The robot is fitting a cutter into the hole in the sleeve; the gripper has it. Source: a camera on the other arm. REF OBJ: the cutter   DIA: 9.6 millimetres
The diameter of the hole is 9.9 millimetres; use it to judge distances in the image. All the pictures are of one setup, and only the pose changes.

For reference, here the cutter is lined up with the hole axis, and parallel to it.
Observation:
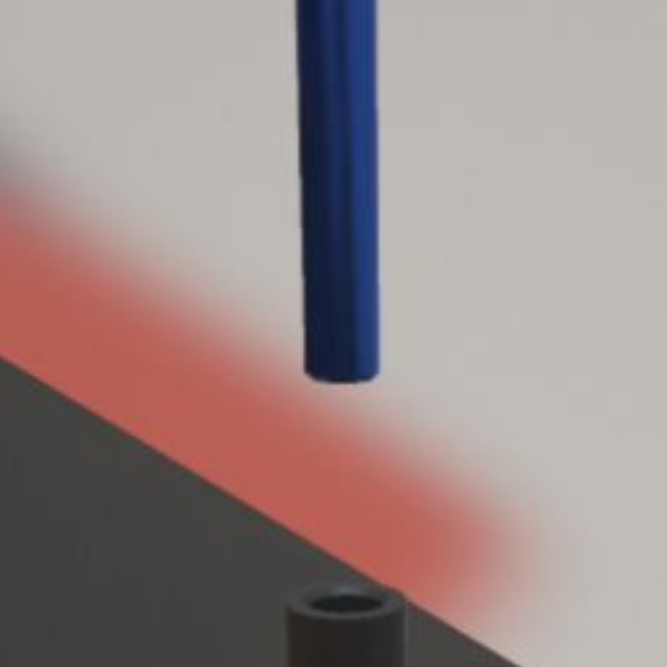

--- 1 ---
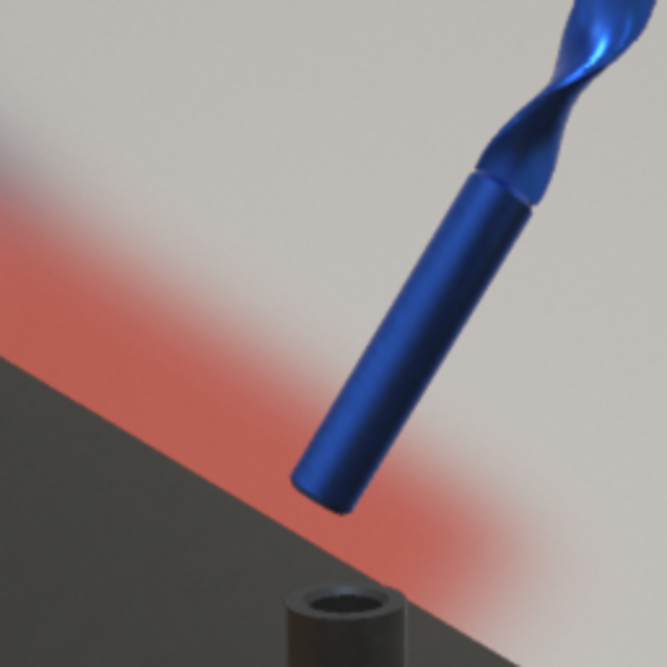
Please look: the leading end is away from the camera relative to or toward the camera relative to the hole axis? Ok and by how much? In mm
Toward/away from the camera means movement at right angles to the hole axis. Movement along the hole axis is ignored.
Away, 1.8 mm
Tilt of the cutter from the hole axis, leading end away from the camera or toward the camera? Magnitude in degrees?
Toward, 7 degrees

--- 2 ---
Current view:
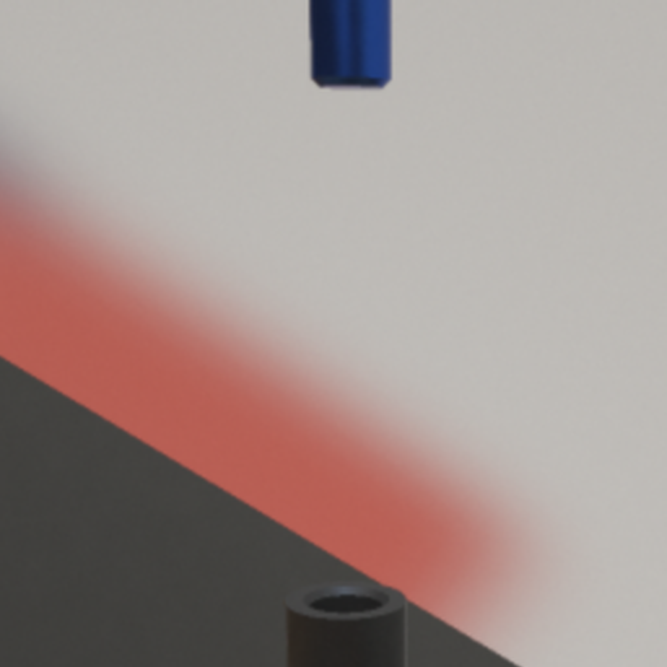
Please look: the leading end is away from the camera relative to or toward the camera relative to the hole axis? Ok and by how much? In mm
0.0 mm
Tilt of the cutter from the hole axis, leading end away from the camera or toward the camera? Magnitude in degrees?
0 degrees

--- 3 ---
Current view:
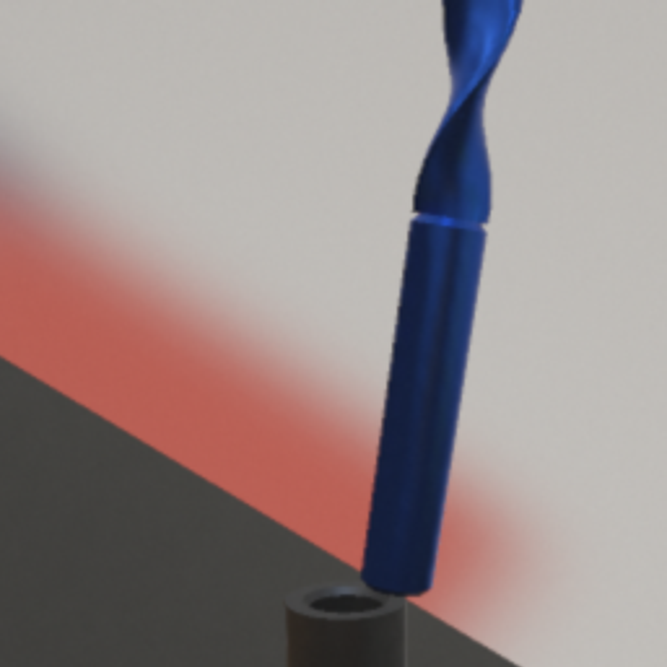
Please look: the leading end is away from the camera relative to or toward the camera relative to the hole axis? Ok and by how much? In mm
Toward, 4.4 mm
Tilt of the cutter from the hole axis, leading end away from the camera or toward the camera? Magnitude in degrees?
Toward, 3 degrees

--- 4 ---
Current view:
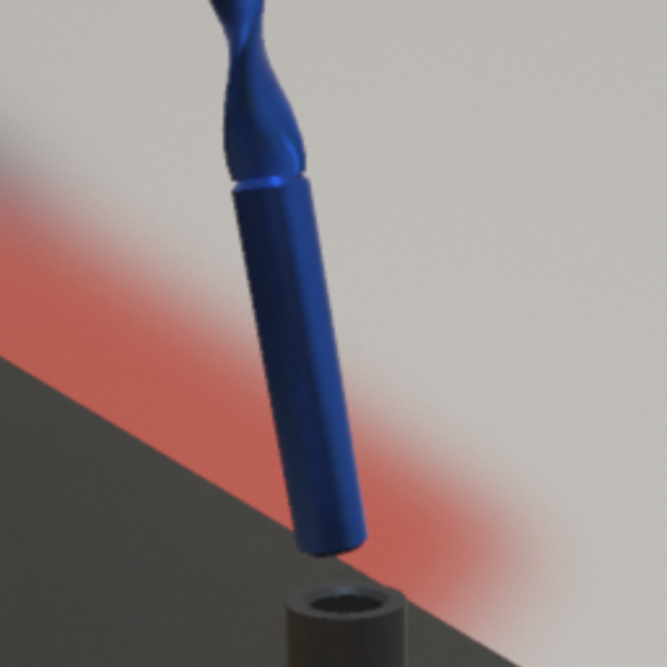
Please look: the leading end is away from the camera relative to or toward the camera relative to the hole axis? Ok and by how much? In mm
Toward, 0.4 mm
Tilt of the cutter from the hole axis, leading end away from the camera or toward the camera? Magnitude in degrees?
Away, 1 degree

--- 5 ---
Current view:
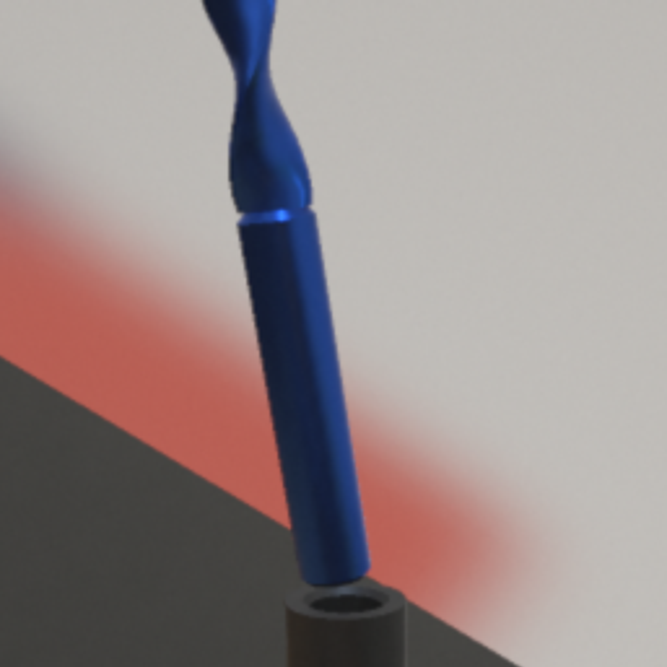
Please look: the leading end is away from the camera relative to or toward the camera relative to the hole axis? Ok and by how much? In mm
Toward, 1.7 mm
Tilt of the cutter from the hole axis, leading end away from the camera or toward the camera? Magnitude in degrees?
Away, 2 degrees
